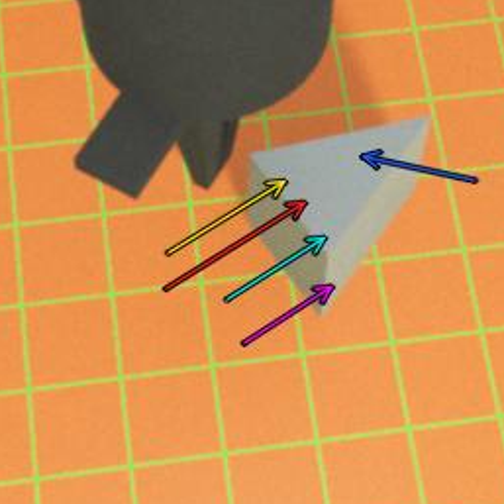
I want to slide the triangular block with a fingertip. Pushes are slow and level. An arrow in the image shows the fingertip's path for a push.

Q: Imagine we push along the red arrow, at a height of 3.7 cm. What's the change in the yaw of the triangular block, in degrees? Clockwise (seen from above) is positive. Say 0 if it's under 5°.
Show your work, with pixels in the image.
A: The push goes from [165, 289] to [304, 202].
In the image, it goes mostly right.
The center of mass is at [332, 209]. Projected to the push's height, it's at [335, 182].
The push's line passes through the center of mass.
Pushing right, through the center of mass, slides it with almost no turn.
Answer: 0
